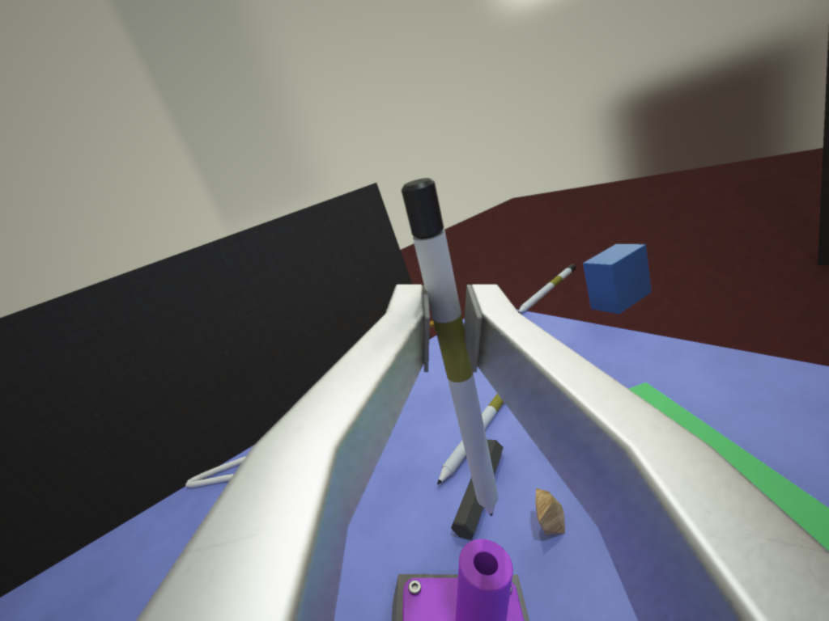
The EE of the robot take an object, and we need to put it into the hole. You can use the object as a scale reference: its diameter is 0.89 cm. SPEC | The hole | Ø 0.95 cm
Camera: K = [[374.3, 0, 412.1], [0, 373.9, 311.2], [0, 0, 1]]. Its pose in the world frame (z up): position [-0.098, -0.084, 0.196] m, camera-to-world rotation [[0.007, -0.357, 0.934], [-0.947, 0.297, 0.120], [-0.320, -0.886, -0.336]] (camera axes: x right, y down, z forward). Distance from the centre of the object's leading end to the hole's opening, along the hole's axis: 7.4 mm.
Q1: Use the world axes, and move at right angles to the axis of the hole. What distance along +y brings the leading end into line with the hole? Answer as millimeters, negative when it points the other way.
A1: 4.4

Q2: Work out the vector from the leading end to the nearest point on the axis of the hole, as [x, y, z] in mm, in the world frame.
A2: [-15.6, 4.4, 1.5]

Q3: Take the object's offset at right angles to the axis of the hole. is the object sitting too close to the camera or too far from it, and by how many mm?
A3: too far from the camera, 16.3 mm

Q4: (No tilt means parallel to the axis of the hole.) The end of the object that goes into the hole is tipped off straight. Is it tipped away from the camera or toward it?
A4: away

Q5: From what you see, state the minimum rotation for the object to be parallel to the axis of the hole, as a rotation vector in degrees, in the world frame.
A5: [13, 7, 2]

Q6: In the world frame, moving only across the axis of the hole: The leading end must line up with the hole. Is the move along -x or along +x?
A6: -x

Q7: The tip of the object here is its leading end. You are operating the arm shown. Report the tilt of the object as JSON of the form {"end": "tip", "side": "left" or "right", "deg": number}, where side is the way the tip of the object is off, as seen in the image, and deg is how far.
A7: {"end": "tip", "side": "right", "deg": 11}

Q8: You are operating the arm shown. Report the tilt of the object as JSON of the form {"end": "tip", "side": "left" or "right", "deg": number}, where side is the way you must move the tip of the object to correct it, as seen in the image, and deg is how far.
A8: {"end": "tip", "side": "left", "deg": 11}

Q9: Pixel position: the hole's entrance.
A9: x=485, y=562

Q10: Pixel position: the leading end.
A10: x=491, y=515

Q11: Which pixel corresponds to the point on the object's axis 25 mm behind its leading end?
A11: x=483, y=477

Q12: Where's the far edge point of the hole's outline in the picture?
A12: x=486, y=551

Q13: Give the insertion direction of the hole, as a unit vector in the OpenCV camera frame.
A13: [0.00, 0.93, 0.36]

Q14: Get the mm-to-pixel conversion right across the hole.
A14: 2.6

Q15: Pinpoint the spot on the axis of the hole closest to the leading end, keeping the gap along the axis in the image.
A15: x=487, y=549

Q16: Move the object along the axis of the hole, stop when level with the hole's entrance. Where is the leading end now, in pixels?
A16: x=490, y=527

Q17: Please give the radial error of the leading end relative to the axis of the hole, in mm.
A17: 16.3 mm
